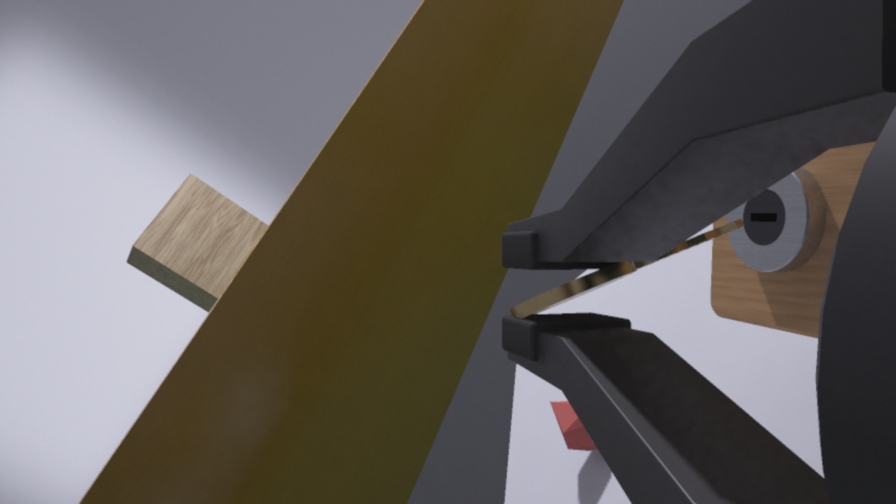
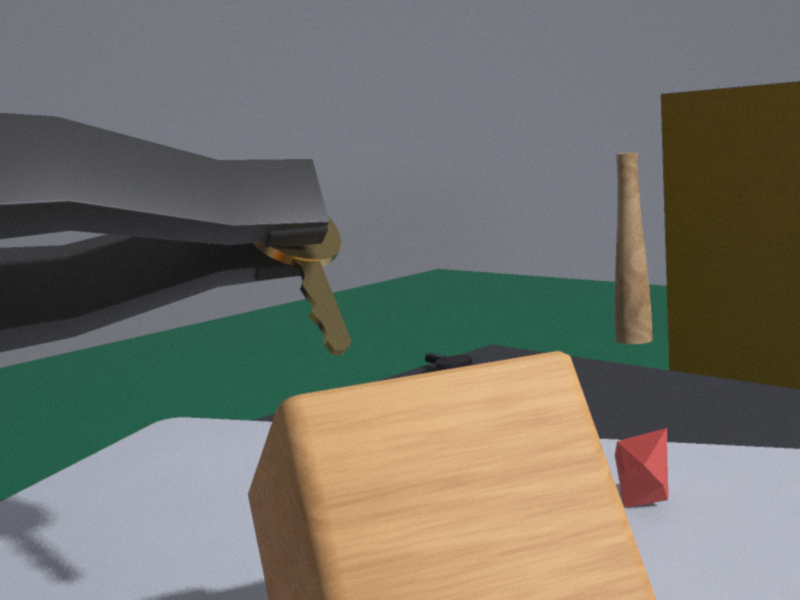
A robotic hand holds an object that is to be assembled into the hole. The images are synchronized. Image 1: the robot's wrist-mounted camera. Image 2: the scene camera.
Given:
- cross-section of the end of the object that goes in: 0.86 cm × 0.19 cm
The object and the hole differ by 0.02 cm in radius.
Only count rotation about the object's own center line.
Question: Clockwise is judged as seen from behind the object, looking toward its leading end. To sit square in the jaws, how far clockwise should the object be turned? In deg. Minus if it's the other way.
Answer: 15.0
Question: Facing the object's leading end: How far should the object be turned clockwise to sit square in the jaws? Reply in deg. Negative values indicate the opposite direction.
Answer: -15.0
